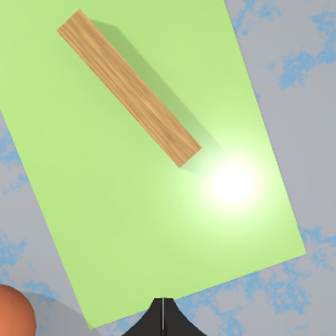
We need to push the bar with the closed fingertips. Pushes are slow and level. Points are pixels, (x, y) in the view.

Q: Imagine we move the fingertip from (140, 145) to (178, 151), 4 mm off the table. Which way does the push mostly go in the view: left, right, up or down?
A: right

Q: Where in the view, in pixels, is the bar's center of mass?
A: (131, 92)

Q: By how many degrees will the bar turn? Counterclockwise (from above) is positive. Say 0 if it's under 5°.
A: 11
